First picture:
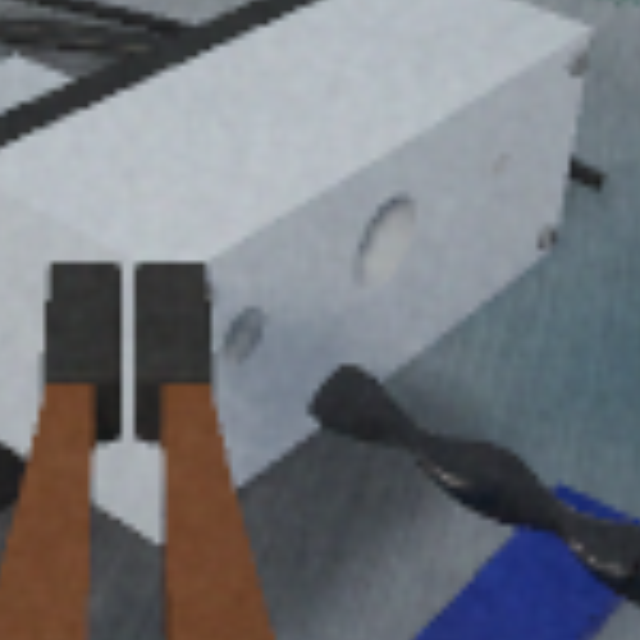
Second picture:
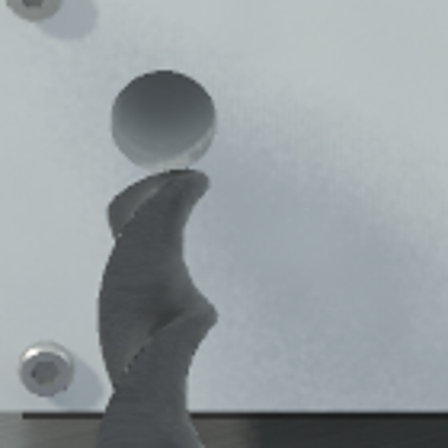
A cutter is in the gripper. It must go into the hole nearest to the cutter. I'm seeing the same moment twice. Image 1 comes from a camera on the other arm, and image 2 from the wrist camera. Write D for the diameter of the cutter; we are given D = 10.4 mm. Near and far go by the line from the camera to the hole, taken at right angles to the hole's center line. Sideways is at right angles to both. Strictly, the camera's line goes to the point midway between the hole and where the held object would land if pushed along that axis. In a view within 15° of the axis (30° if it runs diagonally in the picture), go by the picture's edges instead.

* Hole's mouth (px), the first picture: (243, 337)
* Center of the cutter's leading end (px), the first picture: (327, 388)
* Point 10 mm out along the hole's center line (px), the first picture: (292, 364)
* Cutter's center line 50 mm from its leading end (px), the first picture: (608, 546)
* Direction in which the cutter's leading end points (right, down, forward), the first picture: [-0.73, -0.37, 0.57]
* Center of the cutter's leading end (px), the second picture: (157, 197)
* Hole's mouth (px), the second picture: (163, 122)
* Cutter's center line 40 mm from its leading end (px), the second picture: (158, 420)
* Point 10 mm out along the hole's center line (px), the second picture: (163, 162)
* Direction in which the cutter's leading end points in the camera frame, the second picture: [0.00, -0.60, 0.80]
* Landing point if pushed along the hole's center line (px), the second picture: (157, 126)
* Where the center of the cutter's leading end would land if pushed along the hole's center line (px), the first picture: (240, 341)
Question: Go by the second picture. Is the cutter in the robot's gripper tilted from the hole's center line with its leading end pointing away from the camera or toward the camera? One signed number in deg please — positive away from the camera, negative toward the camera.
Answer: -2
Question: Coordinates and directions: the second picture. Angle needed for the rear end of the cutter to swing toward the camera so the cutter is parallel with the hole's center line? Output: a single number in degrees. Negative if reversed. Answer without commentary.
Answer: 2
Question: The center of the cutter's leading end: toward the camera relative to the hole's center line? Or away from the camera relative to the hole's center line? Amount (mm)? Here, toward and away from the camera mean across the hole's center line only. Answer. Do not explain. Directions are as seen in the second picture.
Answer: Away, 0.5 mm
